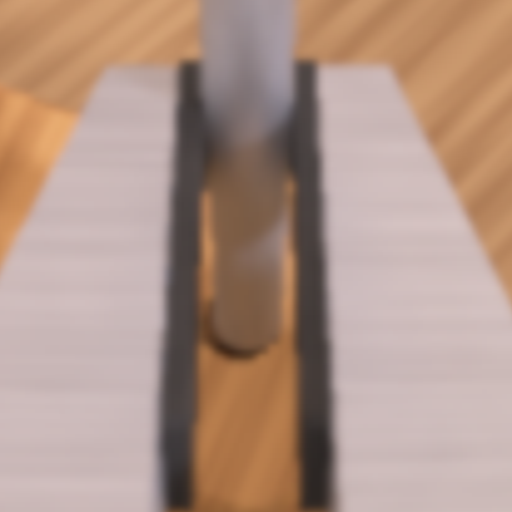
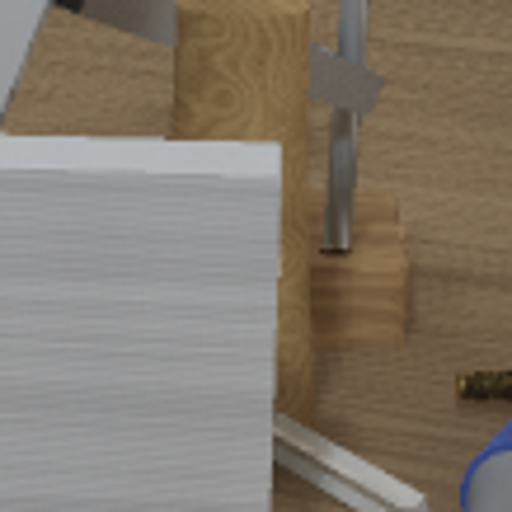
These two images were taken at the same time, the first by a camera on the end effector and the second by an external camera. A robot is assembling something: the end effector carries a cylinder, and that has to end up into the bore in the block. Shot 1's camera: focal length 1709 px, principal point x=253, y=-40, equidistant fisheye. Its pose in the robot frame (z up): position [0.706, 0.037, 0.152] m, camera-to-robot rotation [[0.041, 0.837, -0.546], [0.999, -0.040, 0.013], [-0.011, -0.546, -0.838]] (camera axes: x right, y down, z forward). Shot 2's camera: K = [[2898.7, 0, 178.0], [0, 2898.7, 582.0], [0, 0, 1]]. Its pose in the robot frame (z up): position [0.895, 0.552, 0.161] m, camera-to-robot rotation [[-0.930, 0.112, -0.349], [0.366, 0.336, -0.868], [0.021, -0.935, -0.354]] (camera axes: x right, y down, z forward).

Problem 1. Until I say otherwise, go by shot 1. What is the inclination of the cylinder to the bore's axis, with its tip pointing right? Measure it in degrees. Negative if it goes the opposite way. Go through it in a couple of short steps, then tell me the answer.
Tip at x=248, y=319
30 mm back along its center line: x=247, y=148
If it were straight, that would be at x=243, y=161
The difference has a component of 5.3 px right
At about 14.82 px/mm, that's 5.3 / 14.82 = 0.4 mm
Its rear end leans asin(0.4 / 30) = 1° that way, so its tip points left
So: -1

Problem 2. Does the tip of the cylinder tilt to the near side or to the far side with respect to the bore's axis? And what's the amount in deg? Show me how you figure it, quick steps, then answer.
Tip at x=248, y=319
30 mm back along its center line: x=247, y=148
If it were straight, that would be at x=243, y=161
The difference has a component of 12.9 px to the far side
At about 13.11 px/mm, that's 12.9 / 13.11 = 1.0 mm
Its rear end leans asin(1.0 / 30) = 2° that way, so its tip points to the near side
So: near side, 2°
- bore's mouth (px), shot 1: x=240, y=323
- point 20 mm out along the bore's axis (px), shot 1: x=235, y=227
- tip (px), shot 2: x=336, y=244
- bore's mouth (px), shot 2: x=336, y=251
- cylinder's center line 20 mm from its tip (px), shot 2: x=344, y=146
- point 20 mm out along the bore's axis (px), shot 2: x=340, y=153
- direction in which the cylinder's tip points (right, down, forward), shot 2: [-0.06, 0.93, 0.35]
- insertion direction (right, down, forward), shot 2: [-0.02, 0.94, 0.35]
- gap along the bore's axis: 1.6 mm
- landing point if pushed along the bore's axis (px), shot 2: x=336, y=252
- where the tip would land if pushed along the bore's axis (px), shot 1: x=249, y=325
